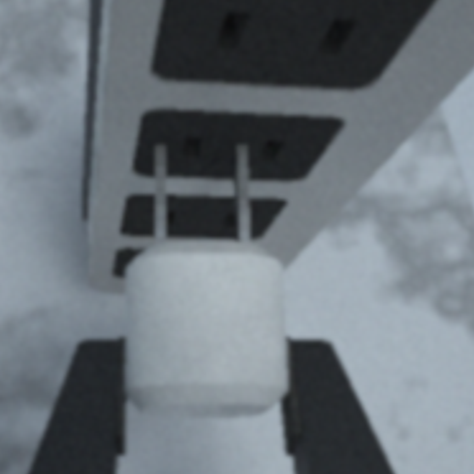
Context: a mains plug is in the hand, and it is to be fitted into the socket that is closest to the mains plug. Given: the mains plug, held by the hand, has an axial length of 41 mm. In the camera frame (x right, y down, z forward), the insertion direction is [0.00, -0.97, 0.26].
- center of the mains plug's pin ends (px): (200, 152)
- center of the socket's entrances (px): (231, 149)
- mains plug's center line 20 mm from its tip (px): (202, 273)
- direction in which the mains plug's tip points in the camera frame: [0.00, -0.97, 0.24]

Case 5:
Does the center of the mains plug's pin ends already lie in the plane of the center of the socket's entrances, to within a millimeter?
yes
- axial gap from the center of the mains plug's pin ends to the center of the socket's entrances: 0.2 mm
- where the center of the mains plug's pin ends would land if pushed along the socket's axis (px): (199, 150)

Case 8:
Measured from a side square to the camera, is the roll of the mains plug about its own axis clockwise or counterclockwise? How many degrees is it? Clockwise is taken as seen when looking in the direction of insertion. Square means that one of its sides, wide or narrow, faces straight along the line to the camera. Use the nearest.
4 deg clockwise

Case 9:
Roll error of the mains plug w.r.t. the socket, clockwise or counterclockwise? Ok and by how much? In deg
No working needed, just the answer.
6 deg counterclockwise

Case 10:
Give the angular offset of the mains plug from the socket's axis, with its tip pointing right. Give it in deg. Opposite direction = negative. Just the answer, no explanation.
0
